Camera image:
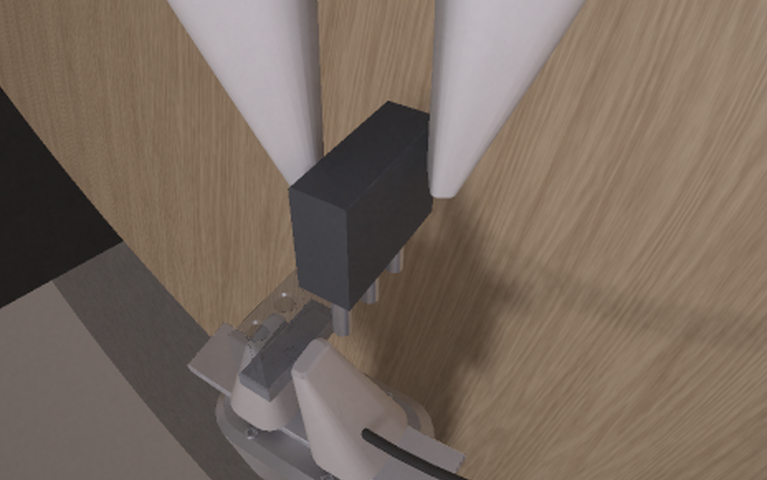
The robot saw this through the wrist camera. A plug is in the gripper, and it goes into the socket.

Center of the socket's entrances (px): (285, 302)
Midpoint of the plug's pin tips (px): (369, 296)
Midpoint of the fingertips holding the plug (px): (375, 178)
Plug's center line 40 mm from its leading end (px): (369, 166)
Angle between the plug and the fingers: 0°
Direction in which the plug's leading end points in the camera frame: [0.00, 0.80, 0.60]
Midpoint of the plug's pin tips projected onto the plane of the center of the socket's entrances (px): (369, 329)
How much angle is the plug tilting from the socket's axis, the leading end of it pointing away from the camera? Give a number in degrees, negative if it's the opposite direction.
0
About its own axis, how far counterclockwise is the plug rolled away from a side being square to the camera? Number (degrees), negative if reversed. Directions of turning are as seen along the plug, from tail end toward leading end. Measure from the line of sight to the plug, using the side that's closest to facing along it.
-32
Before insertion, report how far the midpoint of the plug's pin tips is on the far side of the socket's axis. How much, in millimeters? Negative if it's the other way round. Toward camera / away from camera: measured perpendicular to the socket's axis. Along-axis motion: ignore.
-11.6
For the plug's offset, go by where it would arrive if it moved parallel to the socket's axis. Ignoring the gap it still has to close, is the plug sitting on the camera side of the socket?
Yes
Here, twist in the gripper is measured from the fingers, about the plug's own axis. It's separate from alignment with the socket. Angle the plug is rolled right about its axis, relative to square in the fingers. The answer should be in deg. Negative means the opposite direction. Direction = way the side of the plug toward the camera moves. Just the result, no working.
-31
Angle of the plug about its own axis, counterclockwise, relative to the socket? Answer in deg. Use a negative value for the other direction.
2
